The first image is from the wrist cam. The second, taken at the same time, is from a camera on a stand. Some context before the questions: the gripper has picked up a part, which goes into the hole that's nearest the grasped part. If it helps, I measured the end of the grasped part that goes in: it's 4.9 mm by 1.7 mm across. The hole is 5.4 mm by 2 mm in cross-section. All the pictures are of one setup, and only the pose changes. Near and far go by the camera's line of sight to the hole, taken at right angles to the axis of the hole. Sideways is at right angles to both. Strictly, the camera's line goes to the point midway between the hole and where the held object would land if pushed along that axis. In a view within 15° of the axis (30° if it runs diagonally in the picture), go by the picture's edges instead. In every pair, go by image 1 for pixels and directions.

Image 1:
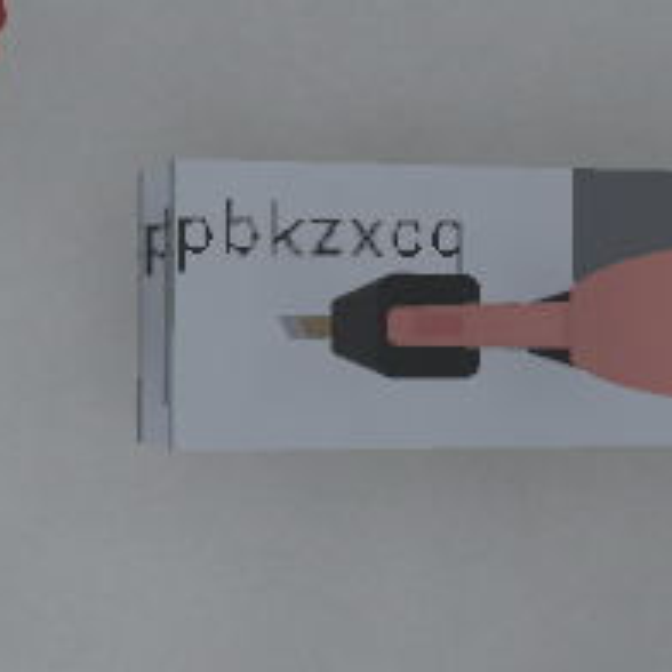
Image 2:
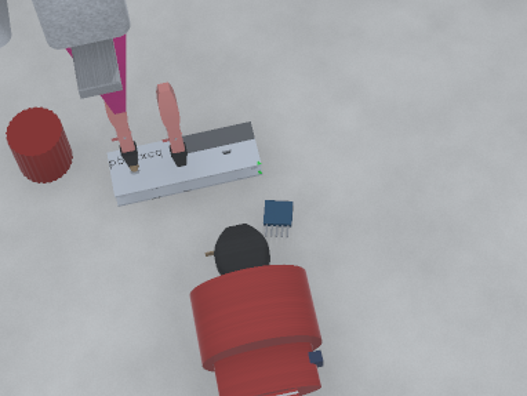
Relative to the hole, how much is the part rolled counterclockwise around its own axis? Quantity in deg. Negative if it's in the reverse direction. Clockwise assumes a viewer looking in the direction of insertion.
0

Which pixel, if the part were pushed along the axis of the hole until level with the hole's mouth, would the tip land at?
x=308, y=327

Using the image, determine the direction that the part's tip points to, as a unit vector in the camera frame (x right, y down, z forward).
[-0.20, 0.00, 0.98]

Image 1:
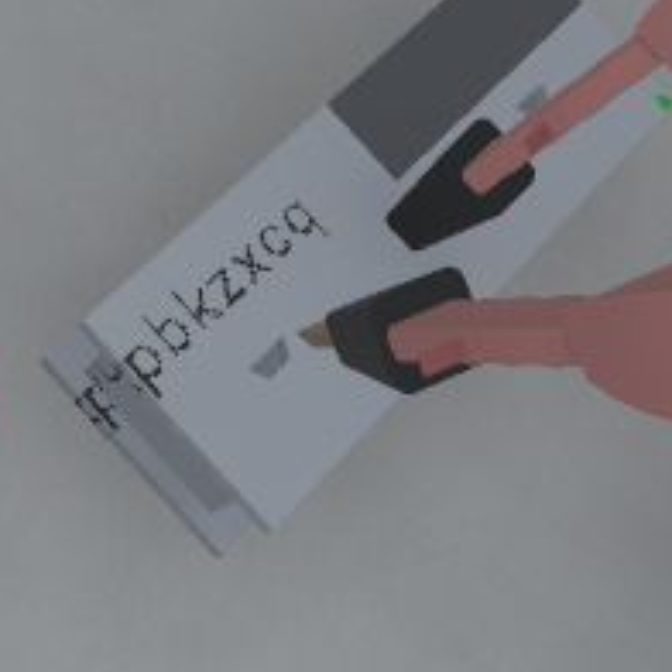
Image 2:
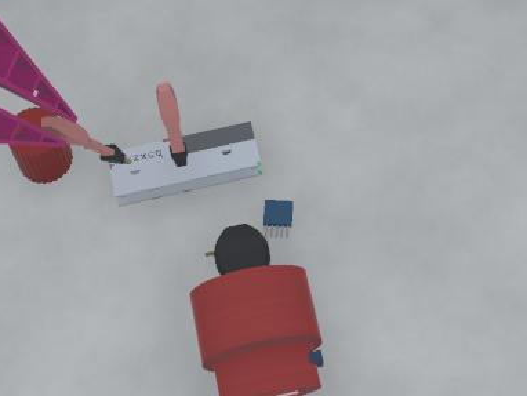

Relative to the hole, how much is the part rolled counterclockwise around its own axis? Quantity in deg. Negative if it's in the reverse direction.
-17

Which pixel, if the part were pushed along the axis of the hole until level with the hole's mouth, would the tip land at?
x=261, y=368

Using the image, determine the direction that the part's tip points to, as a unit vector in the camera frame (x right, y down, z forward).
[-0.20, 0.00, 0.98]

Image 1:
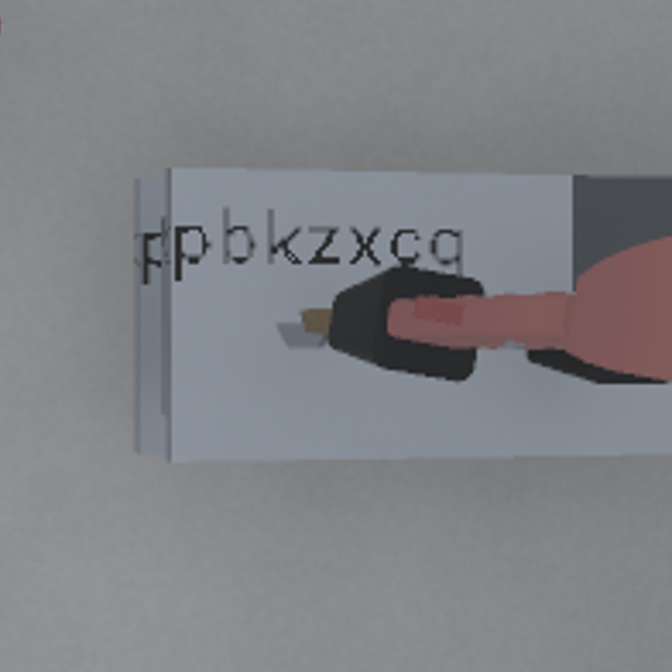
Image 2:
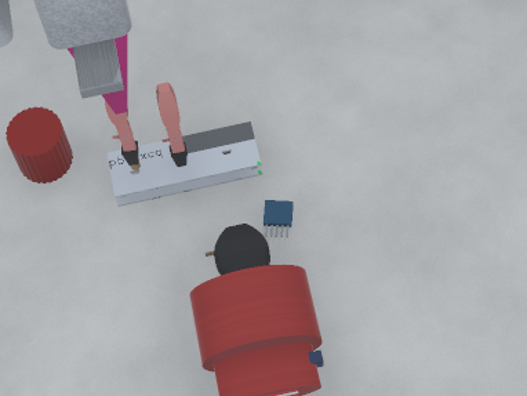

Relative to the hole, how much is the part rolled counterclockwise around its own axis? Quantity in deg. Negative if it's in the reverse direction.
-9

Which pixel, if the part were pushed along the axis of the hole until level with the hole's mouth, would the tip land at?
x=313, y=324

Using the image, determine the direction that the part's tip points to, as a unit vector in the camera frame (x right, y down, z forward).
[-0.20, 0.00, 0.98]

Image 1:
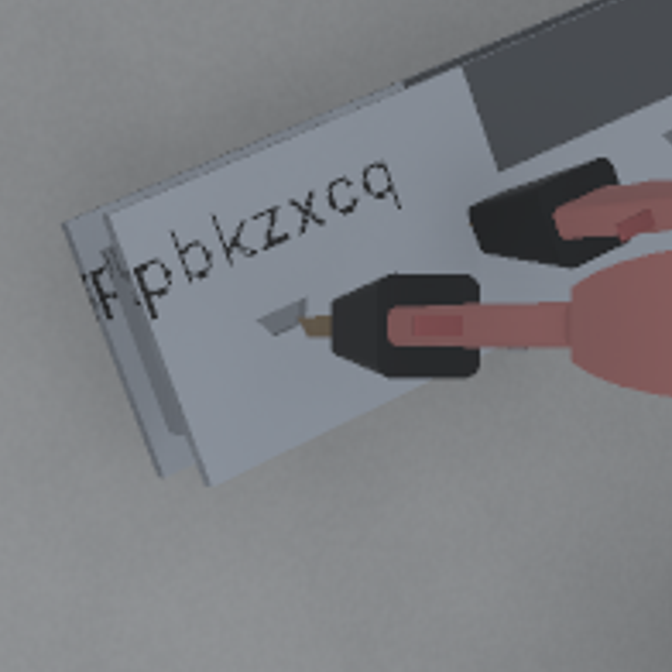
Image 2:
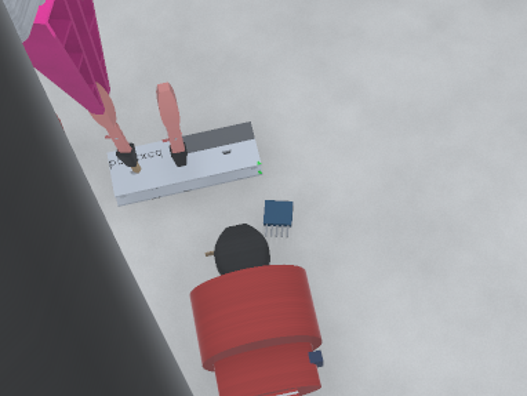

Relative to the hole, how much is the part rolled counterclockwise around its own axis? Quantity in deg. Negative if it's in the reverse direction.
-22

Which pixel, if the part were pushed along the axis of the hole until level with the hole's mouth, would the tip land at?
x=303, y=327

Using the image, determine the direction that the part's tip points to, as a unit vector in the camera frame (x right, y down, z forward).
[-0.20, 0.00, 0.98]

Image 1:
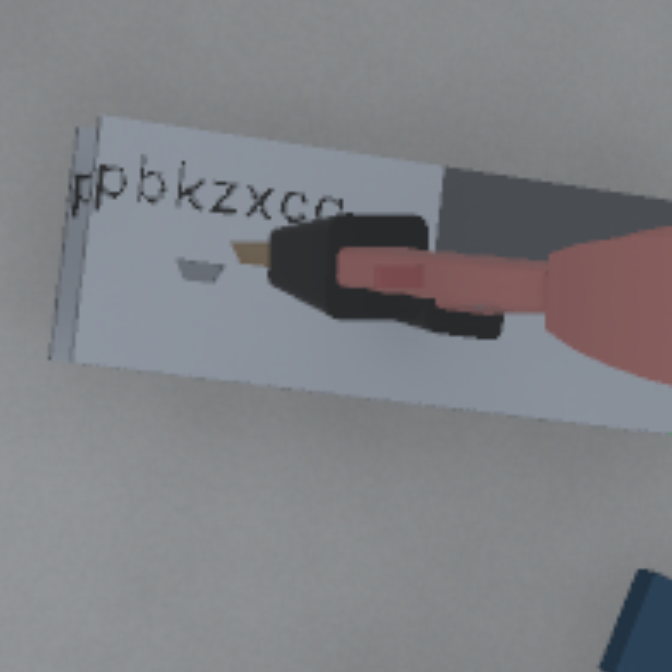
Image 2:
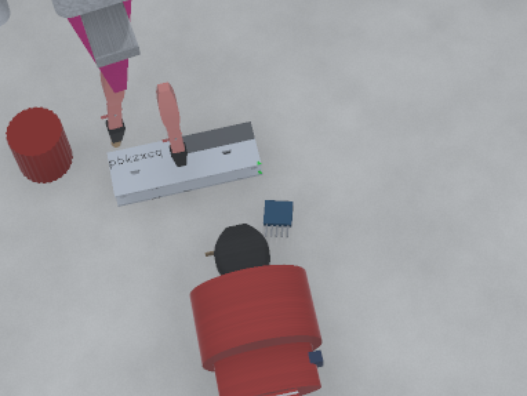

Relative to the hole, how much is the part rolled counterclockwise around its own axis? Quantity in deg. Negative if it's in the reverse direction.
7

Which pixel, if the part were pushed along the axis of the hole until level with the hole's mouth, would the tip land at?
x=154, y=264

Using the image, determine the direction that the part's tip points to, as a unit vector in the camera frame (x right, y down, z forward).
[-0.29, -0.09, 0.95]
